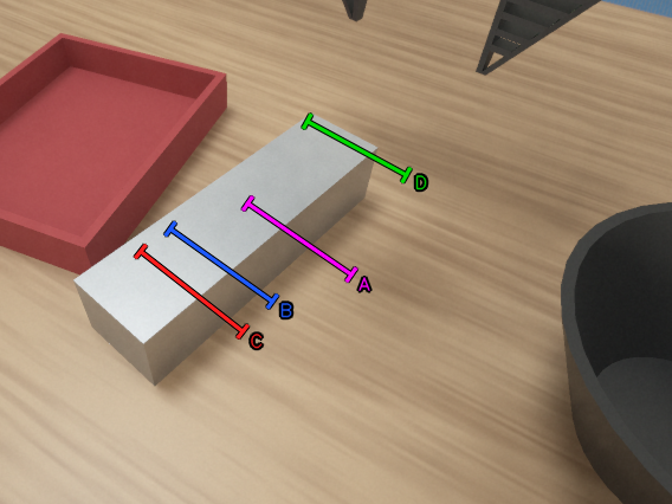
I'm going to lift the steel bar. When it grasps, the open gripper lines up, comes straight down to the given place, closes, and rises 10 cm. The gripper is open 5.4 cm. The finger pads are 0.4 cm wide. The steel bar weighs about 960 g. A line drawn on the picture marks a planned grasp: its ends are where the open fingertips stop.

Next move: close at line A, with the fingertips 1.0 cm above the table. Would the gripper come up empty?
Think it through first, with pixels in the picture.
Open fingertips: (247, 203) and (351, 274)
Way in: a finger hits the steel bar at (244, 172).
Answer: Yes.
